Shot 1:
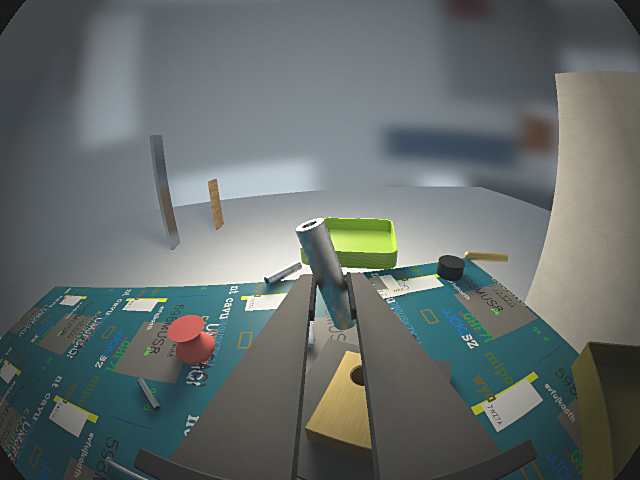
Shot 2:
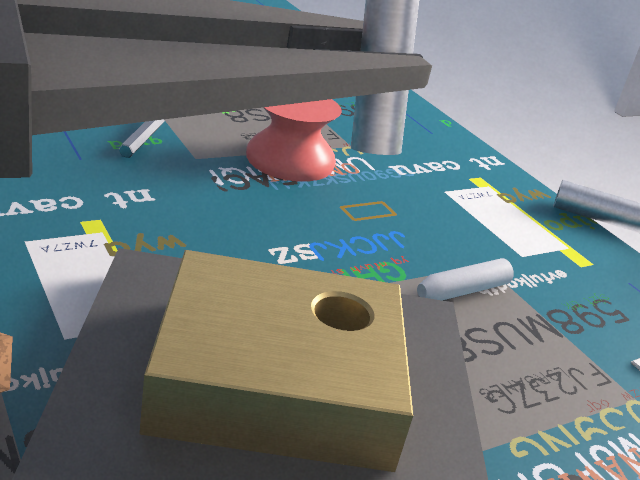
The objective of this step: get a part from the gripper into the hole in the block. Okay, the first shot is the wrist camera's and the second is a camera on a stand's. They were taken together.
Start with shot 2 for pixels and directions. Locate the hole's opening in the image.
[342, 310]
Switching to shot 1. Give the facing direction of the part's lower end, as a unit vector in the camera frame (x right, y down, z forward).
[0.33, 0.89, 0.32]
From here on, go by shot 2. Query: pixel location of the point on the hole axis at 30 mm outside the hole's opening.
[364, 220]
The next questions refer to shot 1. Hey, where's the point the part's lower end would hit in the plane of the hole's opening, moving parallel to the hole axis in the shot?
[345, 369]
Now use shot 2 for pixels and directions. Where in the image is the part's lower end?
[375, 150]
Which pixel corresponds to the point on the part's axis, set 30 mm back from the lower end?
[388, 35]
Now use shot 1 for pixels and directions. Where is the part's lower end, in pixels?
[346, 321]
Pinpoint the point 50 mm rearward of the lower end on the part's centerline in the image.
[314, 238]
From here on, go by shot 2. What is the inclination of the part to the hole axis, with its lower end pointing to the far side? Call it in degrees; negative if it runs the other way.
-15
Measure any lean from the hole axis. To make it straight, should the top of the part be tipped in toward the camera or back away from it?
It should be tipped 15 degrees in toward the camera.
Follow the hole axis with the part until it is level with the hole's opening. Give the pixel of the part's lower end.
[344, 284]
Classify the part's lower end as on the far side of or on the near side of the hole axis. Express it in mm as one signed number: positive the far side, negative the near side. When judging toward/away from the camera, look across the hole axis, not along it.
13
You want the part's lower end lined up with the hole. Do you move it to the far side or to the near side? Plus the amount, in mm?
near side, 13 mm
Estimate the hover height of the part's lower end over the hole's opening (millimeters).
45 mm
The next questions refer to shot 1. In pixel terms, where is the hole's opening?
[363, 375]
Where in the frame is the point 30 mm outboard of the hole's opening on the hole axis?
[367, 345]
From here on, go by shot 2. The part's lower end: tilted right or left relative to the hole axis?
right
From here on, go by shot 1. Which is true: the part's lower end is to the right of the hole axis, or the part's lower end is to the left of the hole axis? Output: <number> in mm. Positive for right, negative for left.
-12
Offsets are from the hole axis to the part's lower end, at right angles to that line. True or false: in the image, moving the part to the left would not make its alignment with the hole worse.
False
